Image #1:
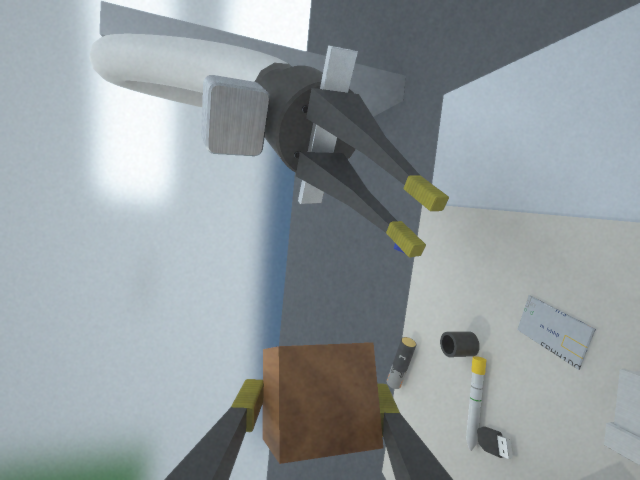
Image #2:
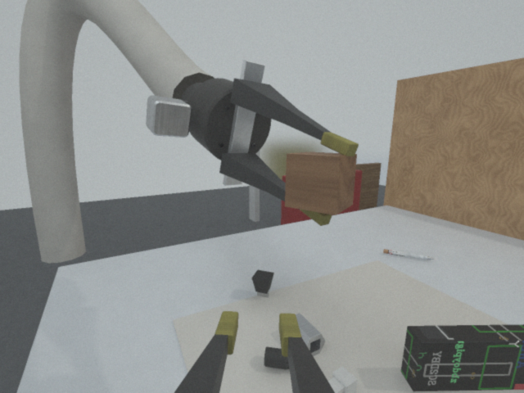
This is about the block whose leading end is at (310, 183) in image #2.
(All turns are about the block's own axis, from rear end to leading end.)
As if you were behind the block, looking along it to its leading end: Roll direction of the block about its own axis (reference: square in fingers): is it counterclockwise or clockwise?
clockwise
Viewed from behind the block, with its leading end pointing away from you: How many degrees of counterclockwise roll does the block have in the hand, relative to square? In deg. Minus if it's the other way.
-17
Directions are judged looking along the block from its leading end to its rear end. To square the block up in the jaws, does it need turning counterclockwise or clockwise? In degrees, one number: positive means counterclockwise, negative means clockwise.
-17
